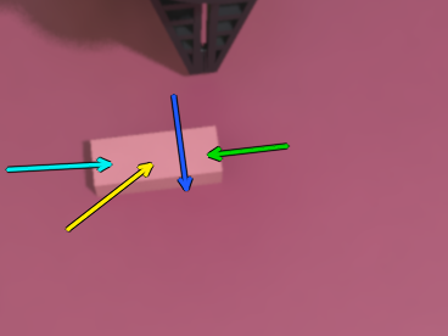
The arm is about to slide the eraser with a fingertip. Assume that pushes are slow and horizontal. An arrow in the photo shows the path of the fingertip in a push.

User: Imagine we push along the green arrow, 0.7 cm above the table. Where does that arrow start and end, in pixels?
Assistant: From (286, 146) to (209, 154)

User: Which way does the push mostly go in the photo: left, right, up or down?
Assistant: left

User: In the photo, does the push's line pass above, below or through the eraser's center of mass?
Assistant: Through it

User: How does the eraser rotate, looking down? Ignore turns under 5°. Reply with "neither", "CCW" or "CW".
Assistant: neither
